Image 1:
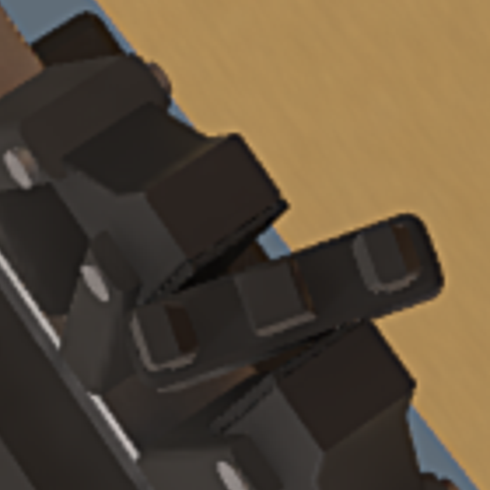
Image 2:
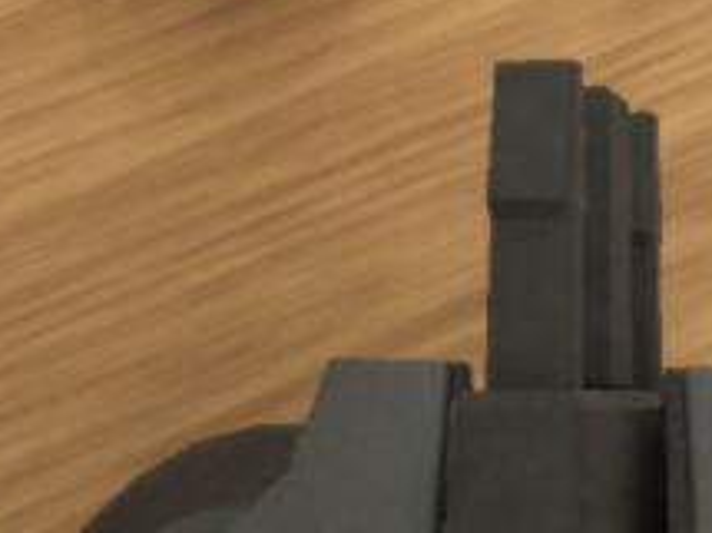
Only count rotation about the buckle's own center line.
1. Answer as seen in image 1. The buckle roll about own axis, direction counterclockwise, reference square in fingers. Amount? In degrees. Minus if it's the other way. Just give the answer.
-15.7
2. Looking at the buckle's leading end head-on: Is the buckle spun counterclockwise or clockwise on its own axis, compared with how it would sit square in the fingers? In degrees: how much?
clockwise, 15.7°
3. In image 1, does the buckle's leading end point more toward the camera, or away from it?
toward
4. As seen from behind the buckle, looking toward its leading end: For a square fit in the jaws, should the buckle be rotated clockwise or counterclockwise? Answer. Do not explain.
clockwise
